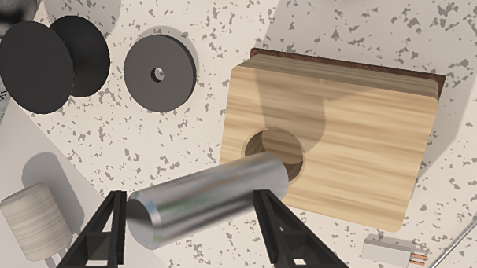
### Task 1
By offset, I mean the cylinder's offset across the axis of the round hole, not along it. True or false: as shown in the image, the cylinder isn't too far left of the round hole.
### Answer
True
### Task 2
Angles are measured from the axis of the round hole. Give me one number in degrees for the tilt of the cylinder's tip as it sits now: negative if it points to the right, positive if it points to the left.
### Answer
-28°
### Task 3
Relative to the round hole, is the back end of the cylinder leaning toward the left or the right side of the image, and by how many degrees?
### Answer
Toward the left side, 28 degrees
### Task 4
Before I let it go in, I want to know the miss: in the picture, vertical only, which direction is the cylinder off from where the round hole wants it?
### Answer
Down
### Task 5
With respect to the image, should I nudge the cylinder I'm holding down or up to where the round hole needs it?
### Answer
up
